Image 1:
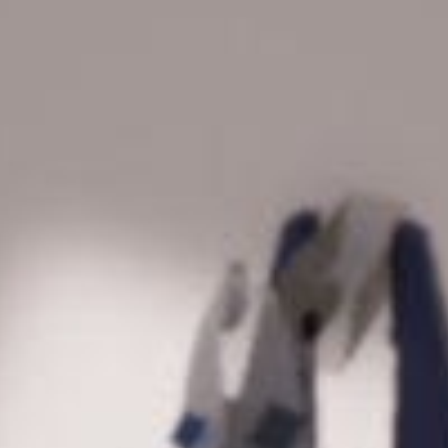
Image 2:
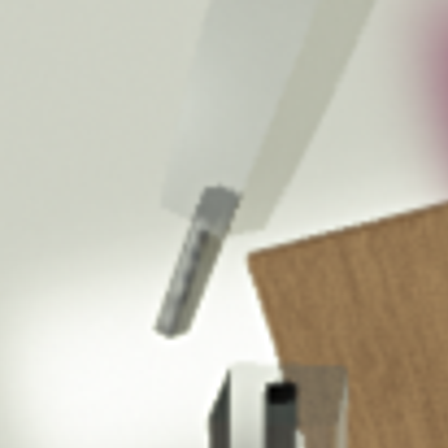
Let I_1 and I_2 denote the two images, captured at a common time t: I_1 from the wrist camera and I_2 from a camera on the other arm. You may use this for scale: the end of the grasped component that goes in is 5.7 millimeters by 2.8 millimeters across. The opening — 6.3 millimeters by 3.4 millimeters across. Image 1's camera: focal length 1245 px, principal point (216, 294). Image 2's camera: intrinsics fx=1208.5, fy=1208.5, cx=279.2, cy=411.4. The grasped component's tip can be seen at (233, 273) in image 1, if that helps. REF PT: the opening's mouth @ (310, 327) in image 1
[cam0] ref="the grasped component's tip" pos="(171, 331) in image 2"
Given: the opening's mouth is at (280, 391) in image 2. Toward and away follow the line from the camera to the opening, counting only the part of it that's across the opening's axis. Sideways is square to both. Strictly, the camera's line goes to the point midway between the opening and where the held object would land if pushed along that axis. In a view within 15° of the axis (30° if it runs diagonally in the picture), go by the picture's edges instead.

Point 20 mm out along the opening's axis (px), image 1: (271, 381)
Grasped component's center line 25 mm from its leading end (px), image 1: (235, 341)
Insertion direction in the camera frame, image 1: [0.36, -0.39, 0.85]
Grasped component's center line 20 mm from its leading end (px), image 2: (234, 162)
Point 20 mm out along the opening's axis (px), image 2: (281, 203)
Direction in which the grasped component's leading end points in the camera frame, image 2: [-0.36, 0.85, 0.38]
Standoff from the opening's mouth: 3.2 mm
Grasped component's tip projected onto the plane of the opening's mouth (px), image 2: (172, 358)
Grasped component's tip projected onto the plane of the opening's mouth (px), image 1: (240, 266)

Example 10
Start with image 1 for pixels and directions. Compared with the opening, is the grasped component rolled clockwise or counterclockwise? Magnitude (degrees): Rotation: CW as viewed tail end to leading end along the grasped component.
Can't tell exactly from this view: probably between 43 degrees clockwise and 14 degrees clockwise. I'd look again from closer, or from another side.

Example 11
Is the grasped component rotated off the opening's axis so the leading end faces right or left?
Left

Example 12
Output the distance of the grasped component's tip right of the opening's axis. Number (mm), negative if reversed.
-15.3

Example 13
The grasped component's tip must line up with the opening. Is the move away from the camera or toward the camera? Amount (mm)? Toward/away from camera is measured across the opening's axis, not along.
0.6 mm away

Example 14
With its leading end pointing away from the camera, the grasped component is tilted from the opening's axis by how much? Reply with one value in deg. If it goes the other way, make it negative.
13

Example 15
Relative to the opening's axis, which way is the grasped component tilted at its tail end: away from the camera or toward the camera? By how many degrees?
13 degrees toward
